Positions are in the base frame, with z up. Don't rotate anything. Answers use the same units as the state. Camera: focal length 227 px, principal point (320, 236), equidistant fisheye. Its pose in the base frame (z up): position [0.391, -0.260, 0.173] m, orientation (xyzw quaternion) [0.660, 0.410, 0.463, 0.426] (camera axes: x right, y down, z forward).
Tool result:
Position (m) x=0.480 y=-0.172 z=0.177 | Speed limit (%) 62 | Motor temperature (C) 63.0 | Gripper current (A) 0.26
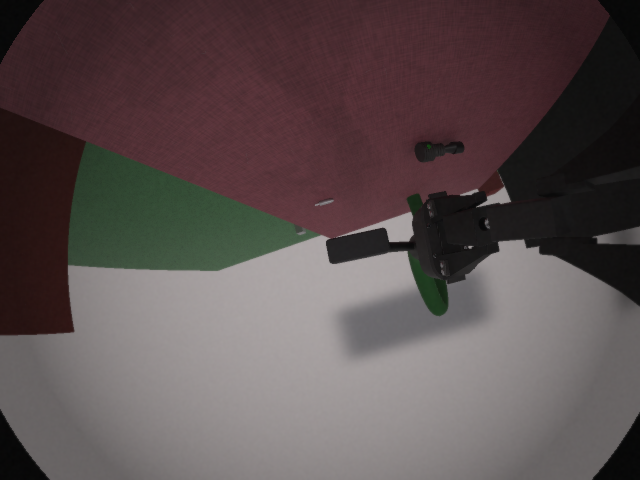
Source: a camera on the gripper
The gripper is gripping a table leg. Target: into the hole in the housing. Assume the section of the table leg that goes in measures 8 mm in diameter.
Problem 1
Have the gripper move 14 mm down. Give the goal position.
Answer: x=0.480 y=-0.172 z=0.163
